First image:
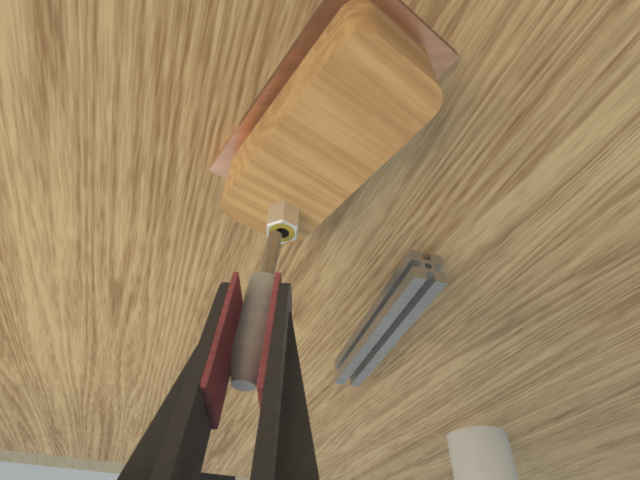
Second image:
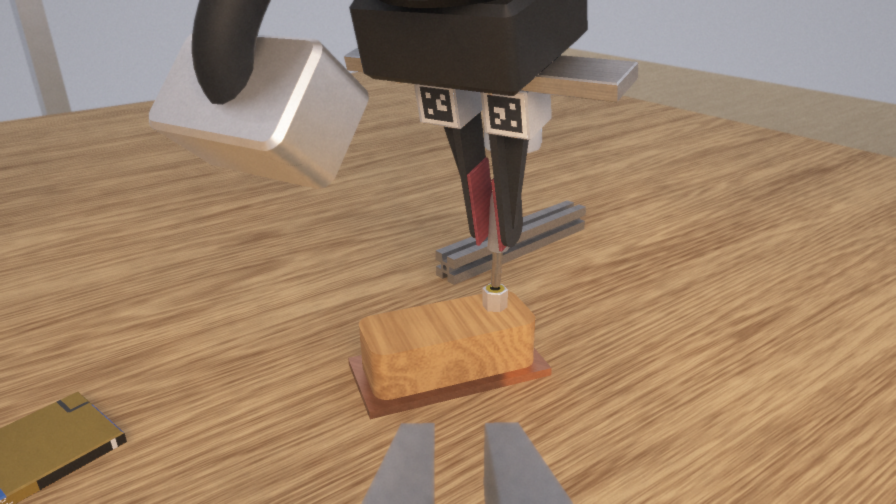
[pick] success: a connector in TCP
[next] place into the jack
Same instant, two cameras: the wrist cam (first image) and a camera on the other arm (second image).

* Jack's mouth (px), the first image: (281, 233)
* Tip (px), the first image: (275, 233)
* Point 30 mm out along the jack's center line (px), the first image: (272, 319)
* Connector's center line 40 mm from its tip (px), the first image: (248, 359)
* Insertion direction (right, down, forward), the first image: [0.02, -0.73, 0.68]
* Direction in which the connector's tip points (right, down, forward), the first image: [0.08, -0.71, 0.70]
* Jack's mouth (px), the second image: (495, 288)
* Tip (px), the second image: (495, 285)
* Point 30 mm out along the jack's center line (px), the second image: (496, 222)
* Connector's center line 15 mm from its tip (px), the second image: (497, 254)
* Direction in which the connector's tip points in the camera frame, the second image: [-0.02, 0.87, 0.49]
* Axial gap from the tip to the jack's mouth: 3 mm
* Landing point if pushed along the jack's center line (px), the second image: (495, 291)
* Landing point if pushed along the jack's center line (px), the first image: (276, 227)
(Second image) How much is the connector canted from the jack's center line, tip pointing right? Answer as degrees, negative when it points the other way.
-2
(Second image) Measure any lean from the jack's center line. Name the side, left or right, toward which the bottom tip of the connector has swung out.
left
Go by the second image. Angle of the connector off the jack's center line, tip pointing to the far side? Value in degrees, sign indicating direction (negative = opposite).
3
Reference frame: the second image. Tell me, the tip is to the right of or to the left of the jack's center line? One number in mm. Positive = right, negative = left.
0
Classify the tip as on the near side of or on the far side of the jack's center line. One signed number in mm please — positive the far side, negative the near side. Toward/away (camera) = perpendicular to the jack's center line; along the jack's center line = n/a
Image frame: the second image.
-3
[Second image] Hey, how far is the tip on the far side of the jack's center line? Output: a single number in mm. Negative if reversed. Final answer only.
-3
